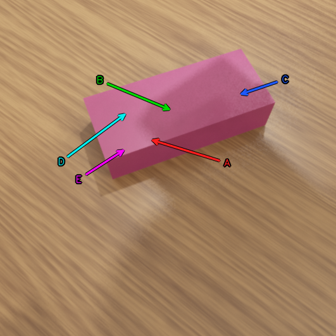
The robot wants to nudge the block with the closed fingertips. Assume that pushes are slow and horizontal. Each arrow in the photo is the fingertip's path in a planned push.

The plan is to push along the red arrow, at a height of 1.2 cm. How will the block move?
It slides, and turns clockwise by about 20° (seen from above).
